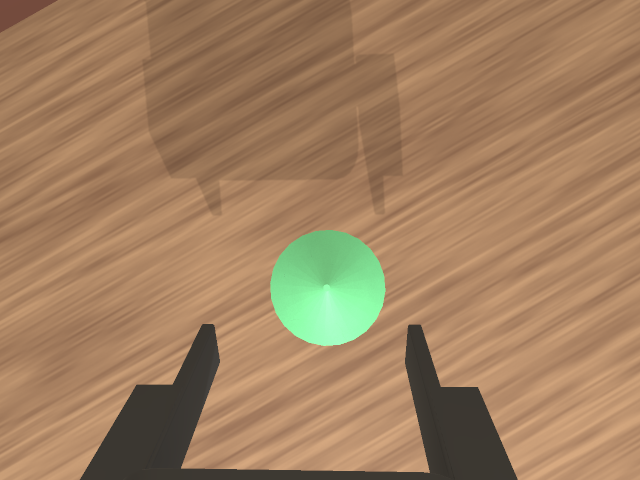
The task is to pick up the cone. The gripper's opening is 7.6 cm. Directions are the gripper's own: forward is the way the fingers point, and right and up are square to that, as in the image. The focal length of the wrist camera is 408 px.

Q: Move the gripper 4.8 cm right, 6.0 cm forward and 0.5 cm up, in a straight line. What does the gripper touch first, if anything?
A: The cone

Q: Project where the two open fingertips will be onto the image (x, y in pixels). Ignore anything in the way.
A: (336, 262) and (481, 262)
